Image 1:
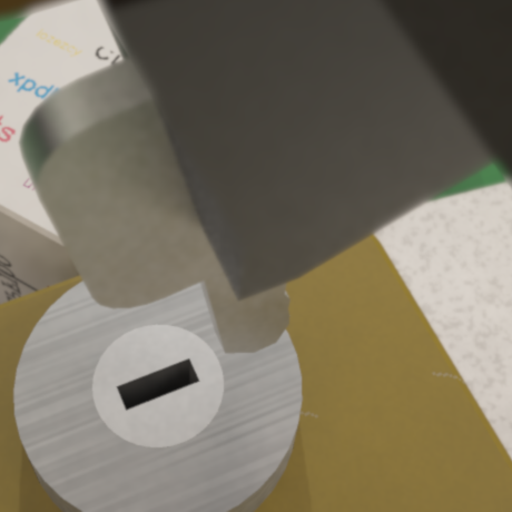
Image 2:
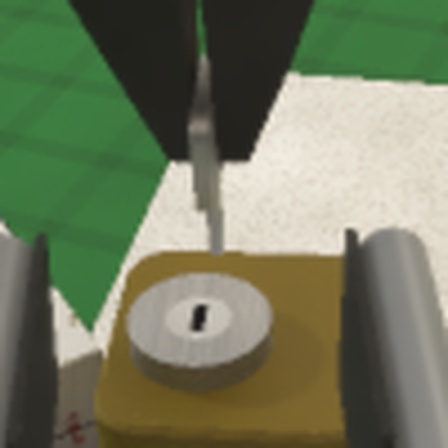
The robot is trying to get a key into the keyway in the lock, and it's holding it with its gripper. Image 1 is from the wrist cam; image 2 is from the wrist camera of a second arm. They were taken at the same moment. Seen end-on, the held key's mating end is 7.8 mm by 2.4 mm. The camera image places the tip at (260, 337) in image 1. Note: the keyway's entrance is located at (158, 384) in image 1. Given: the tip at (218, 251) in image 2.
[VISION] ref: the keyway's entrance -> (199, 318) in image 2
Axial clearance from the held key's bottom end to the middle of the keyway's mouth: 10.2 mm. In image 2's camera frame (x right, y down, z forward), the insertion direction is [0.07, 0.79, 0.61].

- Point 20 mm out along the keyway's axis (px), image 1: (149, 295)
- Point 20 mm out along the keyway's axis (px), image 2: (193, 241)
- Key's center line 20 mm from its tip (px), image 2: (212, 181)
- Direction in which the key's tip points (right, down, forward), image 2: [0.08, 0.69, 0.72]
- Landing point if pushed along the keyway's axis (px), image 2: (220, 289)
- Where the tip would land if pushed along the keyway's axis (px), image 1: (255, 379)
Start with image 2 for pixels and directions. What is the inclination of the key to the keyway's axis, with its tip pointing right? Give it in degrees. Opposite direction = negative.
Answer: 1
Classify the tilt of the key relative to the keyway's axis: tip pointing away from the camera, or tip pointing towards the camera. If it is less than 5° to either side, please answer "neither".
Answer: Away
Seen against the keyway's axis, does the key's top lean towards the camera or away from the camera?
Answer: Towards
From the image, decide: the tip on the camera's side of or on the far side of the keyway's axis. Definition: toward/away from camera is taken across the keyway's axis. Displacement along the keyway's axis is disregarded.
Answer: Far side
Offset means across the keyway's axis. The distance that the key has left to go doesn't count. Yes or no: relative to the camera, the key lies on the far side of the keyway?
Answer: Yes
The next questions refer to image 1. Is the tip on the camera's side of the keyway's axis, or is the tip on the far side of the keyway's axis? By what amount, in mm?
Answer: 0.7 mm to the far side
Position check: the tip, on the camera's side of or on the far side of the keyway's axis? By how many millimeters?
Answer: 0.7 mm to the far side
